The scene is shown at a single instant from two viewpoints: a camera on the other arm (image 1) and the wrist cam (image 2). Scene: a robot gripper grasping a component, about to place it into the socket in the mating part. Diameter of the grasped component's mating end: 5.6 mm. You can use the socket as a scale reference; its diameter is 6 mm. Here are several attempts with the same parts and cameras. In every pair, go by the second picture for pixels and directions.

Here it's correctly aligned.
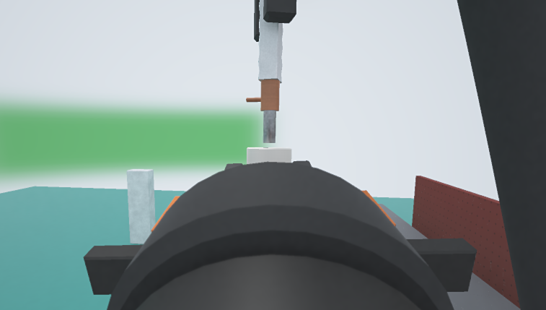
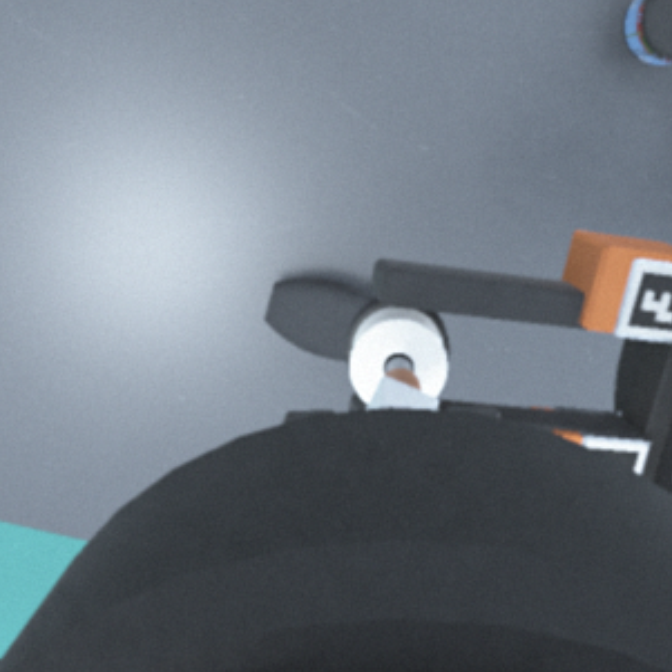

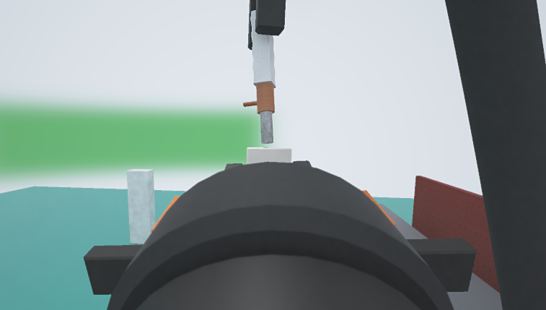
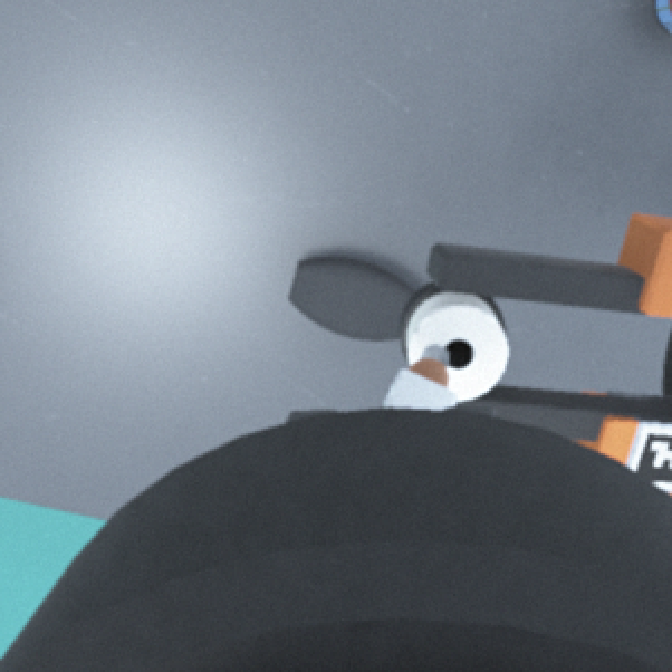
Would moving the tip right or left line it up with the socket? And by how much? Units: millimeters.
5 mm right
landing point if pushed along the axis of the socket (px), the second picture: (434, 354)

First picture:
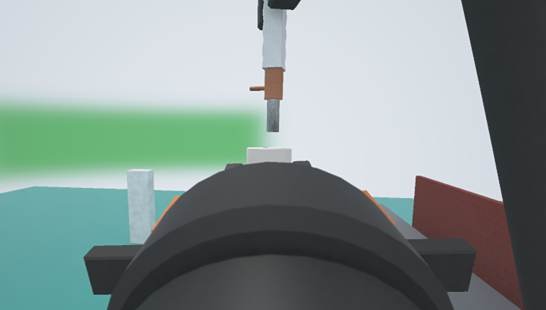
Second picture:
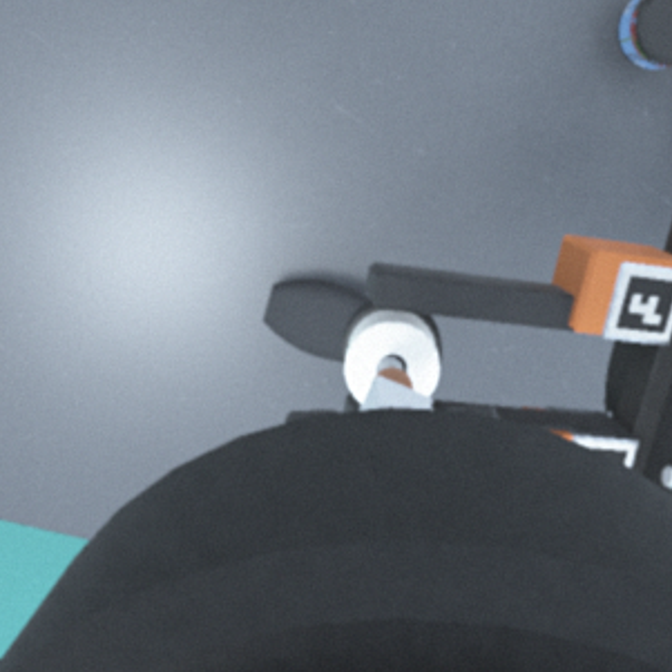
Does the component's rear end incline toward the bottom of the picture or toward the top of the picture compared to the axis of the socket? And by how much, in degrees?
0 degrees
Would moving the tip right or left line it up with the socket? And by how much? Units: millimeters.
1 mm right
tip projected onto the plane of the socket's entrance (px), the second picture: (388, 361)

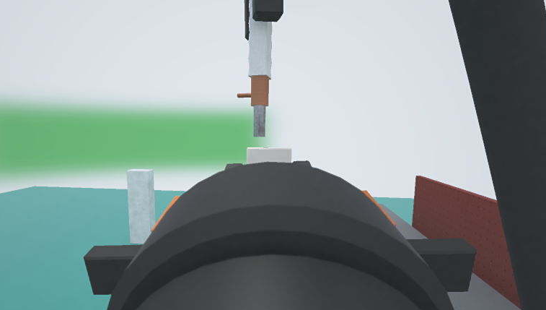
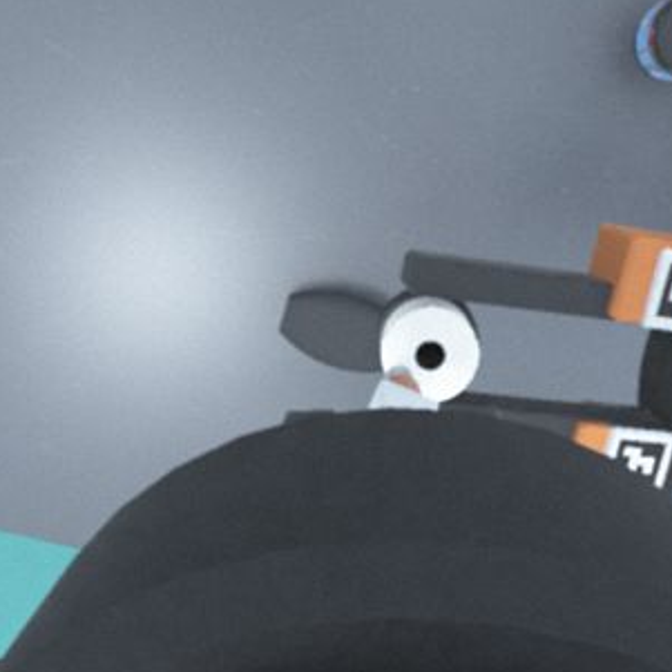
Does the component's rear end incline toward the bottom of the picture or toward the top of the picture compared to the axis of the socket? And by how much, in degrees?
0 degrees
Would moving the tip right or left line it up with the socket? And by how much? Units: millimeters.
7 mm right
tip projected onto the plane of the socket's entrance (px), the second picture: (398, 372)
